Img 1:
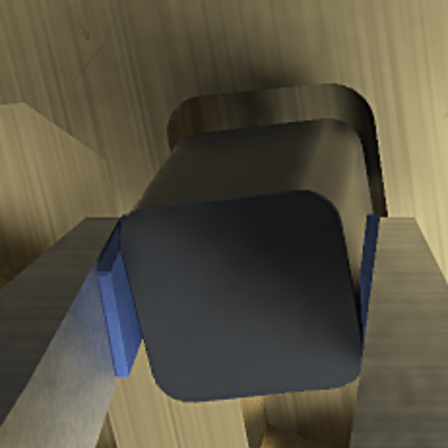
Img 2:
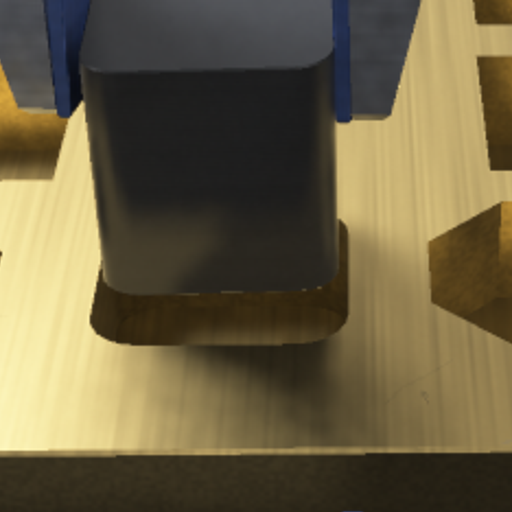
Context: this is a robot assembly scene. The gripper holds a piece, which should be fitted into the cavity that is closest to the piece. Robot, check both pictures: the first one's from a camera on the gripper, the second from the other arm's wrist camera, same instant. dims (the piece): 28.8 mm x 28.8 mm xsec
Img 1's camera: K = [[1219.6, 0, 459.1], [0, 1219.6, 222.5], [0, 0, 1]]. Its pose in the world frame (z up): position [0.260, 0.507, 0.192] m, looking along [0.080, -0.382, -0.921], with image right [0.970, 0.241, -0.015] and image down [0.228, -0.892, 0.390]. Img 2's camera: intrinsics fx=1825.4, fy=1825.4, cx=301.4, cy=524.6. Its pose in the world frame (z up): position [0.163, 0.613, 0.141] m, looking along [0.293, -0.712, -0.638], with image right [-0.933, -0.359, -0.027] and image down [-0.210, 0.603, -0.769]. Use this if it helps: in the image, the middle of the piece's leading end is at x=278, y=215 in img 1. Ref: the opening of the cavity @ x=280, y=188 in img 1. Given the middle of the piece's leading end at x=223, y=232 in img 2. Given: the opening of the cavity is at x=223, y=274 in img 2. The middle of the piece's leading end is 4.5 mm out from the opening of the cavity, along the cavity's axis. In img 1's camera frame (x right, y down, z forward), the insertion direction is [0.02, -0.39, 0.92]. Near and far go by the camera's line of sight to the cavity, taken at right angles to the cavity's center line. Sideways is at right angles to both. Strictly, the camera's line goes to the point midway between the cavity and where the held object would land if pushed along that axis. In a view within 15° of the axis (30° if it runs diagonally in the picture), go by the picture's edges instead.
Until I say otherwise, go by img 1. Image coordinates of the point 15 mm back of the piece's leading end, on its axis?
x=261, y=256
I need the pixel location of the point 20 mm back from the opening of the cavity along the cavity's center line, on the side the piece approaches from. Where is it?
x=259, y=240
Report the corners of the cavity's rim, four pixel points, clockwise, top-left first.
x=159, y=99, x=369, y=79, x=395, y=272, x=198, y=289
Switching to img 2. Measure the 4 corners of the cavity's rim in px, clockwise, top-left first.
x=110, y=212, x=348, y=209, x=348, y=343, x=83, y=346
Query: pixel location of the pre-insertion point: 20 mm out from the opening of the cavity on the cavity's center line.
x=213, y=130
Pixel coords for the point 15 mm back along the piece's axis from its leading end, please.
x=216, y=124
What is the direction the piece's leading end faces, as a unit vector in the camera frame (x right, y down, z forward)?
[0.03, 0.77, 0.64]
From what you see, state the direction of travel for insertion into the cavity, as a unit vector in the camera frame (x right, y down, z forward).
[0.03, 0.77, 0.64]
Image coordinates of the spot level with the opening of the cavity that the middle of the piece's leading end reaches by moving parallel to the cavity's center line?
x=225, y=263
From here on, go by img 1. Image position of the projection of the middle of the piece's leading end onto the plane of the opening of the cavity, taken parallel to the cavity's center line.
x=282, y=203
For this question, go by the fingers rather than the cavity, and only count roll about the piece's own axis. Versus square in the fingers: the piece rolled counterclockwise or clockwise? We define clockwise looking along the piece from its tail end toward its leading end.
Counterclockwise
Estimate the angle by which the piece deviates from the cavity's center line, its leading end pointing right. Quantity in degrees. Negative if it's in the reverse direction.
0
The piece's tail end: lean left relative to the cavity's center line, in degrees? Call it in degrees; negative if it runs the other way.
0
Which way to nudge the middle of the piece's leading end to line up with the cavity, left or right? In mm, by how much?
Left, 1.1 mm
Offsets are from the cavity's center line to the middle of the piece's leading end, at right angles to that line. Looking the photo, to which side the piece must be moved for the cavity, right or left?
Left
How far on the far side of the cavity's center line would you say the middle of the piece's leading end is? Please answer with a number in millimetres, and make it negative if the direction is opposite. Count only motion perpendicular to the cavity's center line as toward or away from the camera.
2.3
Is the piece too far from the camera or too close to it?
Too far from the camera, by 2.3 mm.
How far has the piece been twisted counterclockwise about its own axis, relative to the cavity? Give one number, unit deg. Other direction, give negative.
1
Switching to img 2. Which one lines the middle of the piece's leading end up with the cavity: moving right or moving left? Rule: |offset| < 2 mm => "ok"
ok
